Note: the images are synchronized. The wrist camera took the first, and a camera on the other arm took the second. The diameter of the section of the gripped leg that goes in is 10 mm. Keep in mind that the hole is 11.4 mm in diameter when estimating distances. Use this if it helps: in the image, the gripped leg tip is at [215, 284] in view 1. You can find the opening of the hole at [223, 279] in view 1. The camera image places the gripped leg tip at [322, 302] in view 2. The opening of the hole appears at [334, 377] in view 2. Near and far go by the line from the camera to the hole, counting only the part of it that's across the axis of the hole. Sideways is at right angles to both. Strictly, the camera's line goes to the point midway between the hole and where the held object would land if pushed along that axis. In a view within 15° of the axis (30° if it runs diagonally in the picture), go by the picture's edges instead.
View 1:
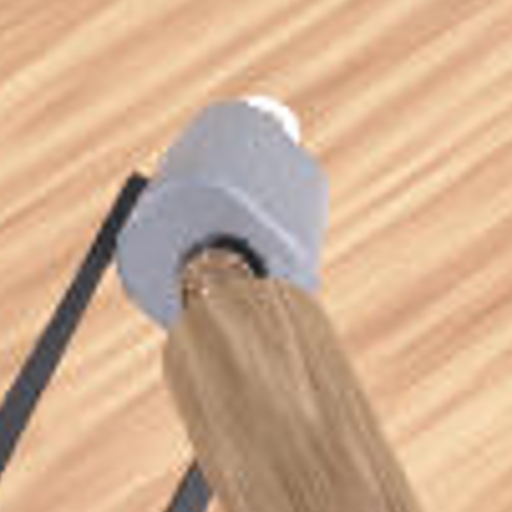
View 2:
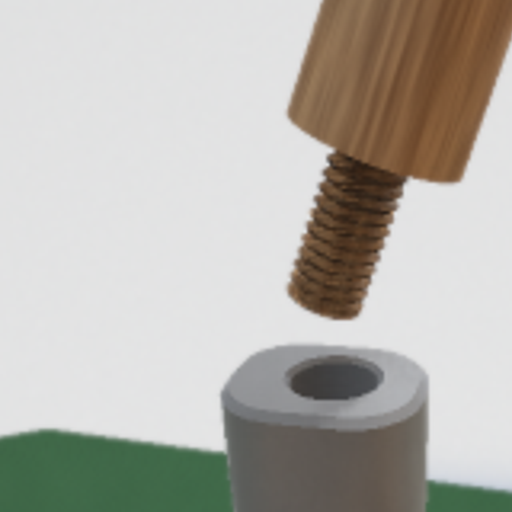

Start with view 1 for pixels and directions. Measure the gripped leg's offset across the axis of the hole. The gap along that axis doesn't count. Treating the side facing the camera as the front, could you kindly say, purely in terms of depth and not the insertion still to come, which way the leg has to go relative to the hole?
Toward the back
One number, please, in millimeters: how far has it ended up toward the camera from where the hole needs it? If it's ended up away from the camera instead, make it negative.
+2.1 mm
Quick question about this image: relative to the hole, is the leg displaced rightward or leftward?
It's displaced leftward.
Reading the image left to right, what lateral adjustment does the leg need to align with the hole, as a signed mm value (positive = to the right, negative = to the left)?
+0.8 mm
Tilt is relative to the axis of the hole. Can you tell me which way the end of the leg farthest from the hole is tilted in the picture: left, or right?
Right
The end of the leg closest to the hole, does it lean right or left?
It leans left.
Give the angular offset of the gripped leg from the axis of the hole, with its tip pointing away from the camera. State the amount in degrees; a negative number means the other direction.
-3
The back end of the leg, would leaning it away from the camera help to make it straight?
No
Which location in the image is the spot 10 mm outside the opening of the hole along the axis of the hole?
[215, 302]
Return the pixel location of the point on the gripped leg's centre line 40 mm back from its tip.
[294, 451]
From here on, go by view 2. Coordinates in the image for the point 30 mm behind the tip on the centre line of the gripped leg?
[408, 46]
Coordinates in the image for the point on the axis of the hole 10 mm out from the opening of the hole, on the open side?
[331, 302]
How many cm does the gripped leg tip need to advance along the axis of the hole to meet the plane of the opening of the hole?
0.92 cm
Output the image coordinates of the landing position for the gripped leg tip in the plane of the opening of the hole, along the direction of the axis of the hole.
[325, 370]
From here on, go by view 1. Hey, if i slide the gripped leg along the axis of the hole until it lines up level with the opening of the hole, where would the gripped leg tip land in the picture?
[222, 262]
